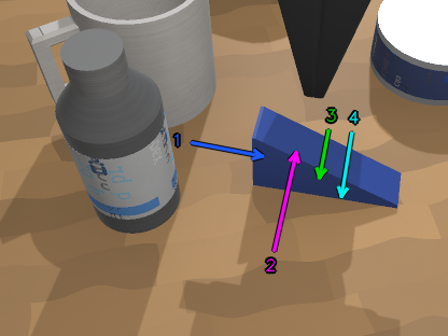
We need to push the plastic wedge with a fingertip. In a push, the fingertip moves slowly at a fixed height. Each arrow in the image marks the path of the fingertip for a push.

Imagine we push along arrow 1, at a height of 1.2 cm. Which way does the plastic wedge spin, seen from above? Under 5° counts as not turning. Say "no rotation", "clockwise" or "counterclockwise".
no rotation
